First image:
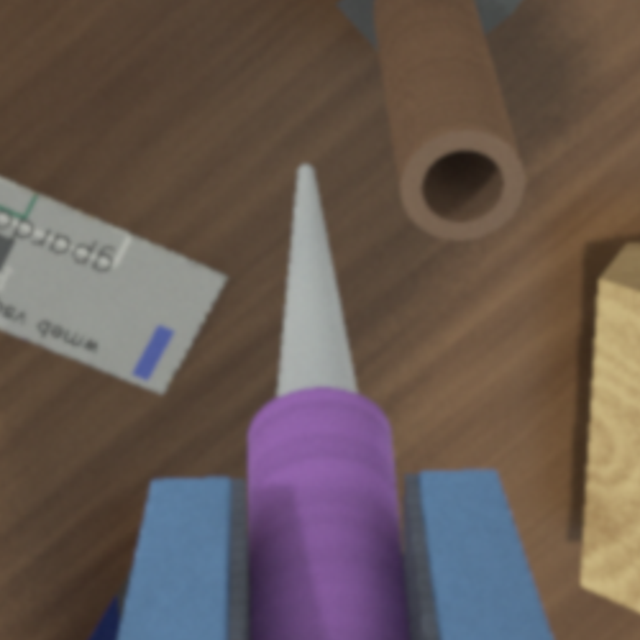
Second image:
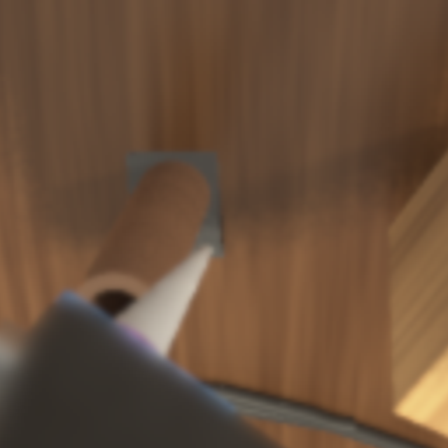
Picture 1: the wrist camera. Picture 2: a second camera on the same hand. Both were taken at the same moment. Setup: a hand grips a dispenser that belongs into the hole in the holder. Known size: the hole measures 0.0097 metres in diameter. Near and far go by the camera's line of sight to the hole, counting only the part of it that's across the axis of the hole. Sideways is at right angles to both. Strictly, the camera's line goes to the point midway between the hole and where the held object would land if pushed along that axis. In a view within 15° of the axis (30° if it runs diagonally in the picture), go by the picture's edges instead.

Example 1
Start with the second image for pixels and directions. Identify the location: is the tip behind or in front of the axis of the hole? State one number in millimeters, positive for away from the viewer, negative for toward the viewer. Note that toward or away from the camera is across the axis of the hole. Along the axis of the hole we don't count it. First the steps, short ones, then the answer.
The second image: tip at [206, 250], hole at [116, 317]
The first image: tip at [305, 170], hole at [462, 186]
Let g be the gap along the axis, d the offset away from the second image's camera, and s the offset to the right in the second image
s ≈ 8.6 mm
In the second image it looks -14.0 mm out along the axis: 0.49 g + 0.87 d - 0.05 s = -14.0
In the first image it looks -17.2 mm across the axis (right is positive): 1.0 d - 0.05 s = -17.2
Solving: g = 2.1 mm, d = -16.8 mm
Final answer: -16.8

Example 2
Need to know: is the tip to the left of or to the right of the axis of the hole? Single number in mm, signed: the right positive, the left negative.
8.6

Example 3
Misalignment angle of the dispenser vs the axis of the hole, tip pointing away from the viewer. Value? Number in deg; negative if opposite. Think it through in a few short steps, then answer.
If it were straight, the dispenser would be seen about 24° from end-on
It's seen about 23° from end-on
Its rear end leans 24 - 23 = 1° toward the viewer, so its tip points away from the viewer
Final answer: 1

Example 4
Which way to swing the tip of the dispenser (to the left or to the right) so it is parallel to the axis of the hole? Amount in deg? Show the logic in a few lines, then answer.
Tip at [206, 250]
30 mm back along its center line: [146, 330]
If it were straight, that would be at [172, 350]
The difference has a component of 32.4 px to the left
At about 8.47 px/mm, that's 32.4 / 8.47 = 3.8 mm
Its rear end leans asin(3.8 / 30) = 7° that way, so its tip points to the right
Final answer: Left, 7 degrees
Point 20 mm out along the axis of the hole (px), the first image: [482, 274]
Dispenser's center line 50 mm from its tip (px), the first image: [321, 483]
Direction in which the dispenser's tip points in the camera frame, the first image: [-0.02, -0.64, 0.77]
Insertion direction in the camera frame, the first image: [-0.01, -0.54, 0.84]
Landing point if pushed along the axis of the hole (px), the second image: [208, 244]
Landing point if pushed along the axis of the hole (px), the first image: [305, 163]
